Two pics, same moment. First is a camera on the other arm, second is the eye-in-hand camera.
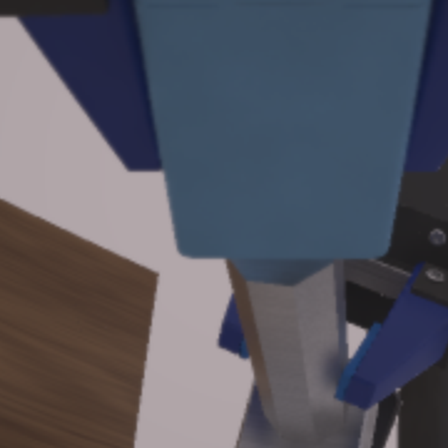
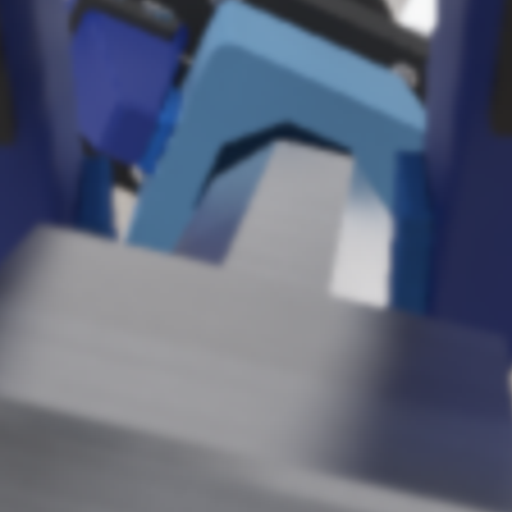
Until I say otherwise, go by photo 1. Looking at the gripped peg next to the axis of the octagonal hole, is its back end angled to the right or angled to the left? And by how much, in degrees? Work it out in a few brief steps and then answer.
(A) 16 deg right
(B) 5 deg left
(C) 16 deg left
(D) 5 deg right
Tip at [281, 237]
50 mm back along its center line: [300, 359]
If it were straight, that would be at [281, 351]
The difference has a component of 18.7 px to the right
At about 4.08 px/mm, that's 18.7 / 4.08 = 4.6 mm
Its back end leans asin(4.6 / 50) = 5° that way, so its tip points to the left
So: D
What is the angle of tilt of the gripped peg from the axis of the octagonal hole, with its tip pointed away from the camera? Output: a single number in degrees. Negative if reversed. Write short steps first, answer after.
Tip at [281, 237]
50 mm back along its center line: [300, 359]
If it were straight, that would be at [281, 351]
The difference has a component of 7.7 px nearer to the camera
At about 3.62 px/mm, that's 7.7 / 3.62 = 2.1 mm
Its back end leans asin(2.1 / 50) = 2° that way, so its tip points further from the camera
So: 2
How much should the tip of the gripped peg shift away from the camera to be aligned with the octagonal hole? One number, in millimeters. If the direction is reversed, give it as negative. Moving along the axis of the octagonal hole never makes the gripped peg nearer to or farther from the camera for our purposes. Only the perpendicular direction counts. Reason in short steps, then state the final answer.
Photo 1: tip at [281, 237], octagonal hole at [282, 174]
Photo 2: tip at [295, 237], octagonal hole at [283, 208]
Let g be the gap along the axis, d the offset away from photo 1's camera, and s the offset to the right in photo 1
s ≈ -0.1 mm
In photo 1 it looks 12.5 mm out along the axis: 0.62 g - 0.78 d = 12.5
In photo 2 it looks 3.5 mm out along the axis: 0.22 g - 0.83 d - 0.5 s = 3.5
Solving: g = 22.4 mm, d = 1.8 mm
So: -1.8
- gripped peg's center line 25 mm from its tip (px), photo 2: [278, 294]
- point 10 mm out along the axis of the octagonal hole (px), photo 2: [285, 226]
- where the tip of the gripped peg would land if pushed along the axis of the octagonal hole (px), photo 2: [290, 197]
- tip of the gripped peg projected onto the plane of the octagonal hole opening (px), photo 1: [281, 166]
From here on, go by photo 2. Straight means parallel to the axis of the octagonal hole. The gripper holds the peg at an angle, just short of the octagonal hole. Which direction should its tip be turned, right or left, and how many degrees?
Left, 6 degrees
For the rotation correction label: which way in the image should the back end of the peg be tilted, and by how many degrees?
Right, 6°
